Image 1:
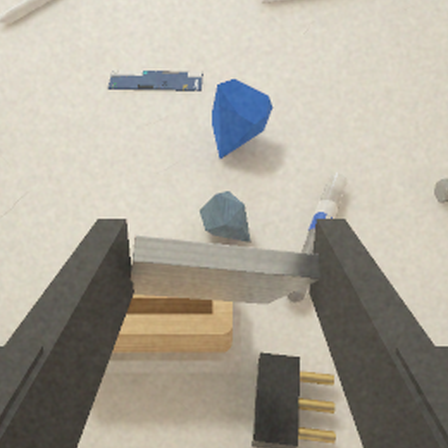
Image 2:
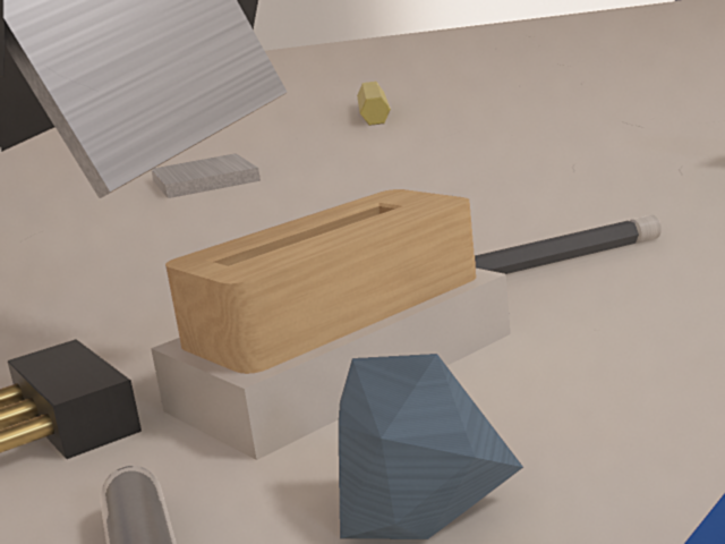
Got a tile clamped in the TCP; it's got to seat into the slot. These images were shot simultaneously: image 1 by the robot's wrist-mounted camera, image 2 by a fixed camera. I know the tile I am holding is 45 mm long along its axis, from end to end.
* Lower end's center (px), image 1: [200, 290]
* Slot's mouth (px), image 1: [151, 305]
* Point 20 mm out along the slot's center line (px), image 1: [144, 280]
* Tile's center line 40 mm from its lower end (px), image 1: [226, 262]
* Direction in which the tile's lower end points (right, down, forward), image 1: [-0.23, 0.25, 0.94]
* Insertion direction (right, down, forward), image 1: [0.00, 0.55, 0.84]
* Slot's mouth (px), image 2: [309, 231]
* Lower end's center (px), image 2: [198, 143]
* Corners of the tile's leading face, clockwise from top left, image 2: [99, 199], [110, 192], [287, 92], [273, 100]
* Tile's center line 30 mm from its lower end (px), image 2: [125, 18]
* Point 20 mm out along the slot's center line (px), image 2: [297, 147]
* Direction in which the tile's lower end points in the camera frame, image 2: [0.48, 0.85, 0.20]
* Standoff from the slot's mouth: 25.0 mm
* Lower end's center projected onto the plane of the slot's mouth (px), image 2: [217, 252]
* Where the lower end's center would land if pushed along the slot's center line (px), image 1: [203, 320]
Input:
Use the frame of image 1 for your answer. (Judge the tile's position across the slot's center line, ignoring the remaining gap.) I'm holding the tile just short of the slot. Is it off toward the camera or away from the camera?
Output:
It's off toward the camera.
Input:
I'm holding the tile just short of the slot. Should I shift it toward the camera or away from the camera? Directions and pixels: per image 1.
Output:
I should shift it away from the camera.
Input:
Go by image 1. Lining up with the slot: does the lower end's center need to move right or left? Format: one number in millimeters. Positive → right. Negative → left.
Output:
-19.3
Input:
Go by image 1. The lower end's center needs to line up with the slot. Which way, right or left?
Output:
Left
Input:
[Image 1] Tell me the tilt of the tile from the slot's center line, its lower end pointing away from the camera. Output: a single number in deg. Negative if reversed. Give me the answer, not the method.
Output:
21
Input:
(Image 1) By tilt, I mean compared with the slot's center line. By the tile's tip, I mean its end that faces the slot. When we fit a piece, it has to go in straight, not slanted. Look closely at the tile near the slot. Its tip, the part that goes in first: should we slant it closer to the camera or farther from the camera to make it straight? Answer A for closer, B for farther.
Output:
A
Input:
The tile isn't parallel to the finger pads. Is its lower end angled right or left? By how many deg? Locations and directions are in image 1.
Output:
Left, 13 degrees
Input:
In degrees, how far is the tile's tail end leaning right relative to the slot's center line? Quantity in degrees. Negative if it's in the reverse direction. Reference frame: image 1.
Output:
9
